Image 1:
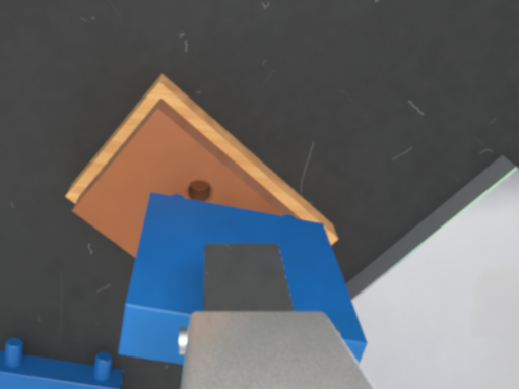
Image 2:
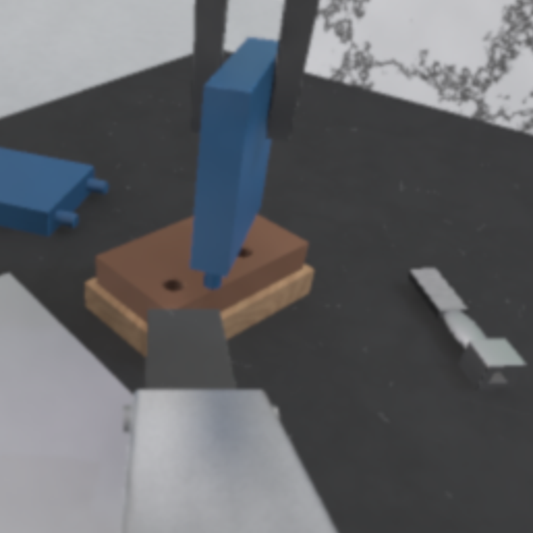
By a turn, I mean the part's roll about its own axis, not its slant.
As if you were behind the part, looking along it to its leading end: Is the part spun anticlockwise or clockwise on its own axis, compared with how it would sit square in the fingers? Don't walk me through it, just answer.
Clockwise
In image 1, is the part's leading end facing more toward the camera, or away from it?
Away
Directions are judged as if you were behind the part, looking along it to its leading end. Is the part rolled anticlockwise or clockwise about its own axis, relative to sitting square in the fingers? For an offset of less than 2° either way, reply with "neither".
Clockwise
